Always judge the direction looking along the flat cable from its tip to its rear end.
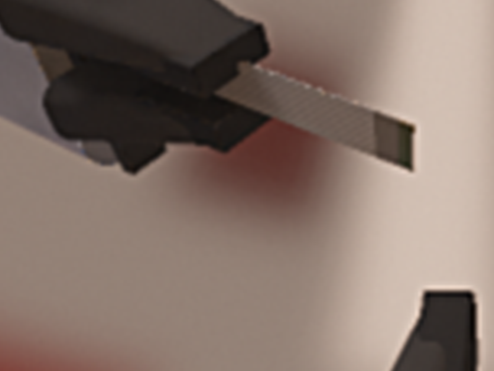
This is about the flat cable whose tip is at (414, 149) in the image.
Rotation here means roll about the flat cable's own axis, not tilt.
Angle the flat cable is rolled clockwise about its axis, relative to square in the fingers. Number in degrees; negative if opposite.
13
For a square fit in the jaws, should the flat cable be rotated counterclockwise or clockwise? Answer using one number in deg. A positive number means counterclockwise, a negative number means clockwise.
13
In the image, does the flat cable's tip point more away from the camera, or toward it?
Toward
